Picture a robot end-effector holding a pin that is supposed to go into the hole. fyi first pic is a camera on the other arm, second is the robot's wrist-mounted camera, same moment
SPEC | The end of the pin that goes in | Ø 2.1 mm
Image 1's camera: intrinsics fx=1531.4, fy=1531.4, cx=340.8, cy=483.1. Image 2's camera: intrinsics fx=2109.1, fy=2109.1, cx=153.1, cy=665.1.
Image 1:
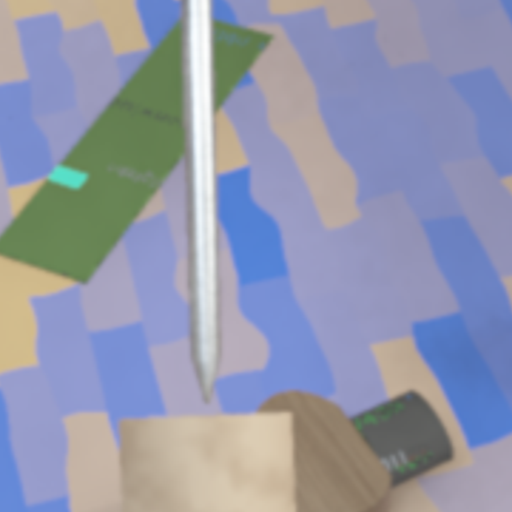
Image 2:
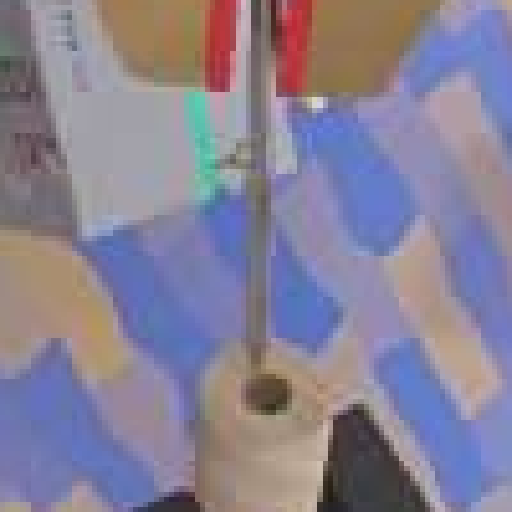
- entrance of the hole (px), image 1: (205, 415)
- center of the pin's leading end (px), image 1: (207, 403)
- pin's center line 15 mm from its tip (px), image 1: (201, 184)
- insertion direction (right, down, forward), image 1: [0.04, 1.00, 0.06]
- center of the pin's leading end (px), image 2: (256, 373)
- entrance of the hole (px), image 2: (266, 393)
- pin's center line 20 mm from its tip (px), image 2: (260, 192)
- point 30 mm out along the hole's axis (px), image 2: (297, 136)
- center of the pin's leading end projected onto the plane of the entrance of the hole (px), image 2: (255, 379)
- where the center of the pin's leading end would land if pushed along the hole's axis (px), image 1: (207, 415)

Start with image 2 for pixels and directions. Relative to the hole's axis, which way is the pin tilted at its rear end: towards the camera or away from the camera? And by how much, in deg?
away, 4.8°

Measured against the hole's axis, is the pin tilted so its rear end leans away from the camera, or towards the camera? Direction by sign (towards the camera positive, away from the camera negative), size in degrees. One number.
-4.8

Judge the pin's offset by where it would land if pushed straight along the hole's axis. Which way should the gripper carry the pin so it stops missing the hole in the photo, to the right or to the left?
It should carry it to the right.

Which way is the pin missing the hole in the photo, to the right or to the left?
It's missing it to the left.

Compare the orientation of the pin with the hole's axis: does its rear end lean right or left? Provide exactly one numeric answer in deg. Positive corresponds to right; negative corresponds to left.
-3.4

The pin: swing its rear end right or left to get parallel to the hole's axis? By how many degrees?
right, 3.4°

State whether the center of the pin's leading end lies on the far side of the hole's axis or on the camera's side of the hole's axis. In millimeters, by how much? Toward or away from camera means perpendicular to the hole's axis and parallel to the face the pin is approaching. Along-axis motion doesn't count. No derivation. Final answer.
far side, 1 mm

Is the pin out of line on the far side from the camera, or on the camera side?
On the far side from the camera, 1 mm.

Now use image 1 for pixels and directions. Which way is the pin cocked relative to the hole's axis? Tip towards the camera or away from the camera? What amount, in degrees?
towards, 5.8°
